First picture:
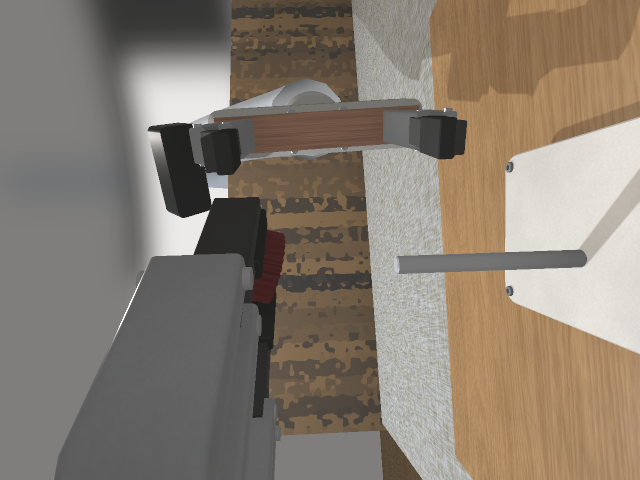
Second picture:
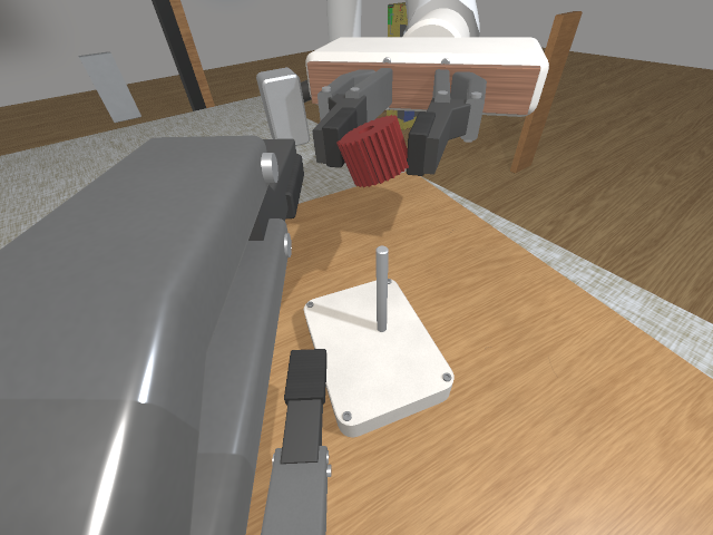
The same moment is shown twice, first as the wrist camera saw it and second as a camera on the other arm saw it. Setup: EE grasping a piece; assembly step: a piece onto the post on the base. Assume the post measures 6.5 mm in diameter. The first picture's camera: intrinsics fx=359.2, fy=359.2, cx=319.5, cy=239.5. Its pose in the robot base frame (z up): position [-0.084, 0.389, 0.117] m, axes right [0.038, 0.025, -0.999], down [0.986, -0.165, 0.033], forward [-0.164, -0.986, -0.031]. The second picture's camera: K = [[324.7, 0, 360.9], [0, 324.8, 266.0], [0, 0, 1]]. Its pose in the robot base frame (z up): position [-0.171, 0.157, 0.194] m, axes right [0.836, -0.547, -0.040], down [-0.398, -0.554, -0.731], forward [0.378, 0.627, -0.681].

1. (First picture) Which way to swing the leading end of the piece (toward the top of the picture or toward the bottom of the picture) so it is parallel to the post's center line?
Up
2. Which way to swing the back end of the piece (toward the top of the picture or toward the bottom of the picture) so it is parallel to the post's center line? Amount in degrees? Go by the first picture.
Down, 14°
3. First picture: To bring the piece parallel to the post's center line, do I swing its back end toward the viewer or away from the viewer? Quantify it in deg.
Away, 17°
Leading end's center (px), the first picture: (274, 268)
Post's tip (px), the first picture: (395, 265)
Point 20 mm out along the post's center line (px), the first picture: (340, 267)
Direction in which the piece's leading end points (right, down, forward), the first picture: [0.93, 0.23, 0.29]
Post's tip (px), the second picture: (382, 249)
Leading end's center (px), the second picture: (382, 171)
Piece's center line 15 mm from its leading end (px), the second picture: (369, 137)
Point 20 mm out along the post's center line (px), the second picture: (382, 216)
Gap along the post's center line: 43 mm
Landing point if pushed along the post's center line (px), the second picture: (381, 250)
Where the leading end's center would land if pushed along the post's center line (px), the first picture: (395, 263)
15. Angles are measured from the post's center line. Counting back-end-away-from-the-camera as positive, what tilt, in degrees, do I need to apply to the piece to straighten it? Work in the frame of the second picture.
-7 degrees
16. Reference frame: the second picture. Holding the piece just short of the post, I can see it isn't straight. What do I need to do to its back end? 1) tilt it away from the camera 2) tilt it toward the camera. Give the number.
2
